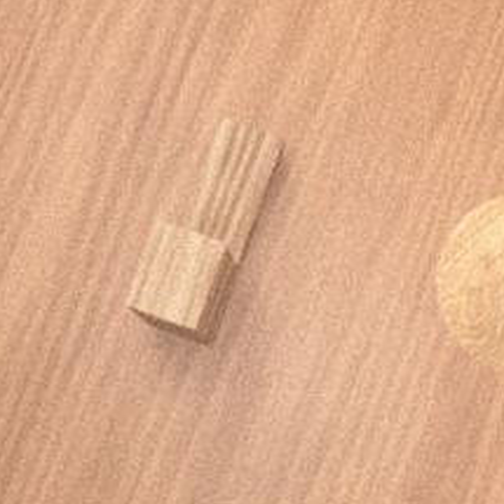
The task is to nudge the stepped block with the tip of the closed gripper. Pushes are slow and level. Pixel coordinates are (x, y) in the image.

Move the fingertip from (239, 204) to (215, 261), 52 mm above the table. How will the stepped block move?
It slides, and turns clockwise by about 20° (seen from above).
